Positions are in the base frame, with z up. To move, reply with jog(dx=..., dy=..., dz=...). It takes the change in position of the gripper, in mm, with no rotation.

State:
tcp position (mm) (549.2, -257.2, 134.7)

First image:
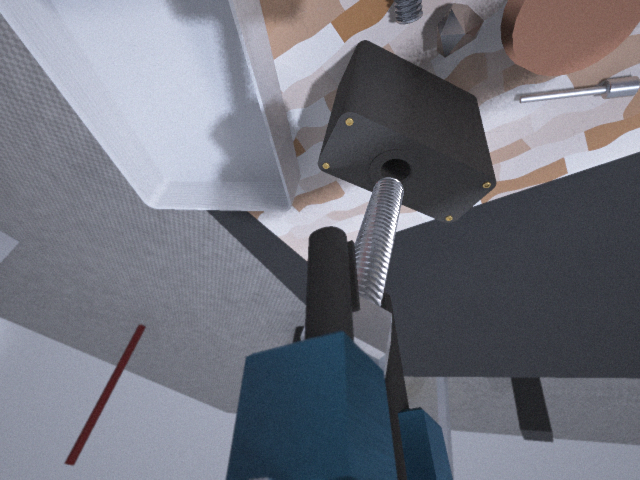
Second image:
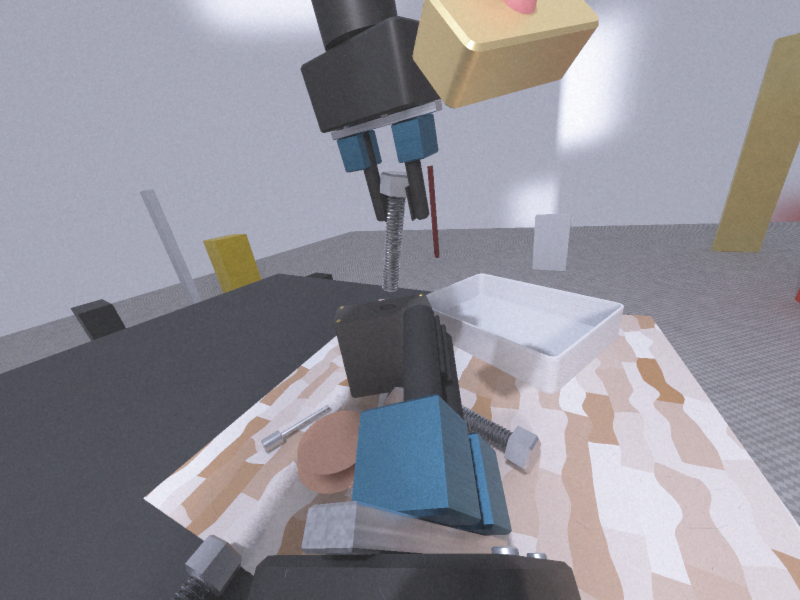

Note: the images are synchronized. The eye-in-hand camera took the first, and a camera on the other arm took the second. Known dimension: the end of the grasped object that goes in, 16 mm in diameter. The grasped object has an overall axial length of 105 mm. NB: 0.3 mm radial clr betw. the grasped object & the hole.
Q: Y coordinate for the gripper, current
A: -257.2
